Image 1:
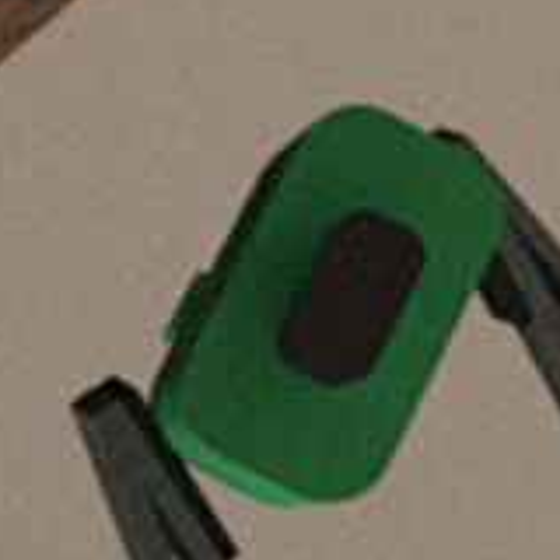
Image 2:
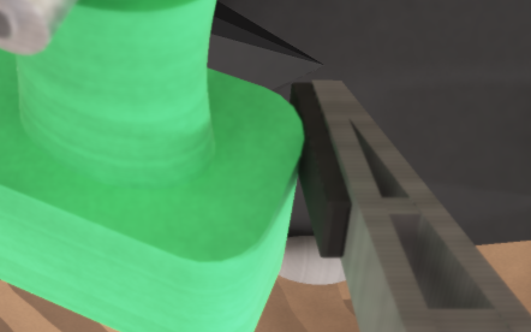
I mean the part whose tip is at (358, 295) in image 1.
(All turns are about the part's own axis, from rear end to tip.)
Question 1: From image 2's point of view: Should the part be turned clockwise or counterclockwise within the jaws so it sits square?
counterclockwise
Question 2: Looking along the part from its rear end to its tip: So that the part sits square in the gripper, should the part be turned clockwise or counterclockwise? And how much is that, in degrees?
counterclockwise, 25.9 deg
